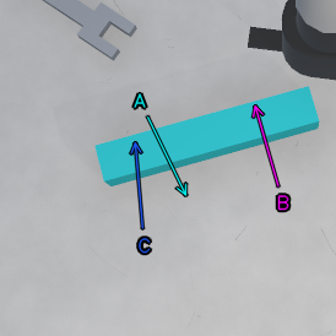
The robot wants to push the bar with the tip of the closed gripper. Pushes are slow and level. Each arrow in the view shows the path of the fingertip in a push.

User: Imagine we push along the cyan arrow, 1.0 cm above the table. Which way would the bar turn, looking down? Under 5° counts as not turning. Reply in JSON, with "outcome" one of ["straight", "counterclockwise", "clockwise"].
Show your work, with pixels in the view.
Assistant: The push goes from [147, 116] to [185, 194].
In the view, it goes mostly down.
The center of mass is at [208, 136].
The push's line passes left of the center of mass.
Pushing down, left of the center of mass, turns it counterclockwise.
Answer: {"outcome": "counterclockwise"}
